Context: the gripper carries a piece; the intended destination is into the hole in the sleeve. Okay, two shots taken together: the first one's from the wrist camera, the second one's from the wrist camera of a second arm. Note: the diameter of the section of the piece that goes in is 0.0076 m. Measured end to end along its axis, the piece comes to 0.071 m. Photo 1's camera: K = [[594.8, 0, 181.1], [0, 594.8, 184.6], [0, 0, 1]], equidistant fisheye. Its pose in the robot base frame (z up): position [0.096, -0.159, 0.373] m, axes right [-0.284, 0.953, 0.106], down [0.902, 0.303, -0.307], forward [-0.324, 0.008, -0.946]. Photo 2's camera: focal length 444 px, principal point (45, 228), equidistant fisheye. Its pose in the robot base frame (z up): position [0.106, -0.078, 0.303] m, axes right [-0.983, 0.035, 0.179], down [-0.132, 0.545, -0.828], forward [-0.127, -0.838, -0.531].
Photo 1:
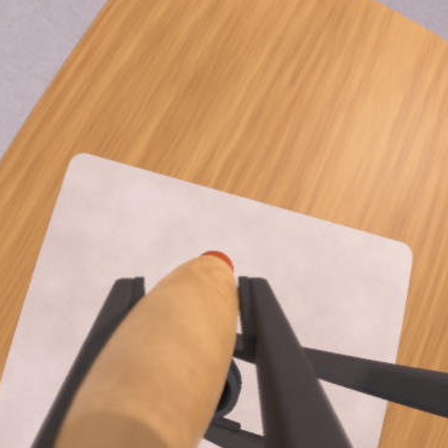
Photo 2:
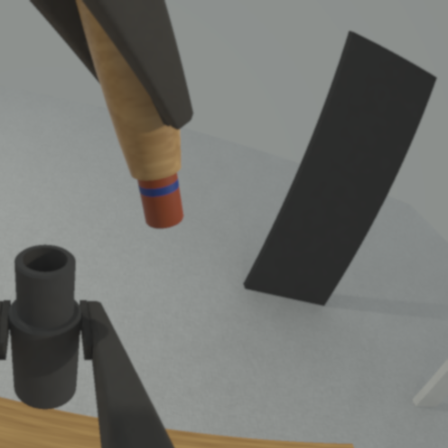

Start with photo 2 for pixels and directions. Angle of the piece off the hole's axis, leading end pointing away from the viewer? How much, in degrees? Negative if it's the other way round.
-1

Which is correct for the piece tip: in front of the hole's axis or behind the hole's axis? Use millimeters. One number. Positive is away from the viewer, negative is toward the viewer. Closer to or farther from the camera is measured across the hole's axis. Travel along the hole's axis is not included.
11.3

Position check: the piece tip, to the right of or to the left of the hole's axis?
right

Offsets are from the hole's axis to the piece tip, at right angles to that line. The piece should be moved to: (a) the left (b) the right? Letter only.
a

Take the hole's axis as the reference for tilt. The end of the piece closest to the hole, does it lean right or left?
It leans right.
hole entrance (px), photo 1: (211, 393)
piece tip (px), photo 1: (213, 269)
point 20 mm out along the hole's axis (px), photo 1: (215, 415)
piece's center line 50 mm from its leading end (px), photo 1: (164, 367)
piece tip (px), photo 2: (164, 219)
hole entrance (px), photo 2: (45, 259)
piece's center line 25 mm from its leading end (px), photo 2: (139, 92)
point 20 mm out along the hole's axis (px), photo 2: (45, 151)
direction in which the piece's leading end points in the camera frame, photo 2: [0.27, 0.87, 0.42]
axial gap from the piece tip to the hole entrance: 3.9 mm
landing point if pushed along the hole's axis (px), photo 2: (162, 237)
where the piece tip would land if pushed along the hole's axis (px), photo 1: (213, 270)

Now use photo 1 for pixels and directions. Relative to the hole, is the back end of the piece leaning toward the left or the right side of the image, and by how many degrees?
Toward the left side, 8 degrees

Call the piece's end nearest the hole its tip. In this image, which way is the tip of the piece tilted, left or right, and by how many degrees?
Right, 8 degrees
